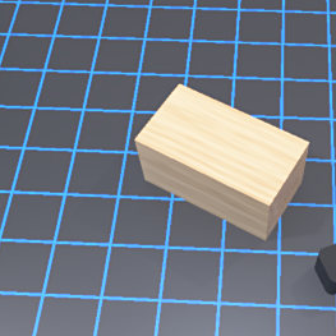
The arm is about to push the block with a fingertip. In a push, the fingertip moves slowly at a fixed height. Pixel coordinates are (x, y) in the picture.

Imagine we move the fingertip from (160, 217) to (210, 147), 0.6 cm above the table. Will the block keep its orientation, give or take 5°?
No

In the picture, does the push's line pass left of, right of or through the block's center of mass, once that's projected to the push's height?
Left of it
